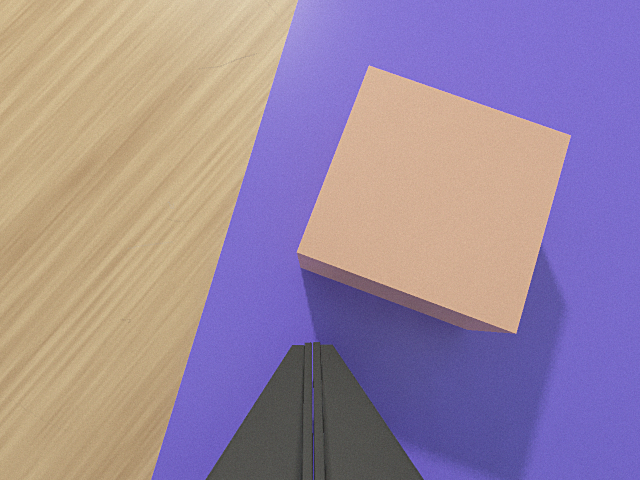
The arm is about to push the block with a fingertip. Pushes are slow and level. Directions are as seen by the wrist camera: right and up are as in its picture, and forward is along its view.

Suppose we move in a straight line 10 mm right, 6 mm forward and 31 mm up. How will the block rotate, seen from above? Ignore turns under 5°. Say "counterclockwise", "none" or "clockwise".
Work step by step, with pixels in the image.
The push goes from (312, 375) to (356, 230).
In the image, it goes mostly up.
The center of mass is at (422, 208). Projected to the push's height, it's at (416, 213).
The push's line passes left of the center of mass.
Pushing up, left of the center of mass, turns it clockwise.
Answer: clockwise
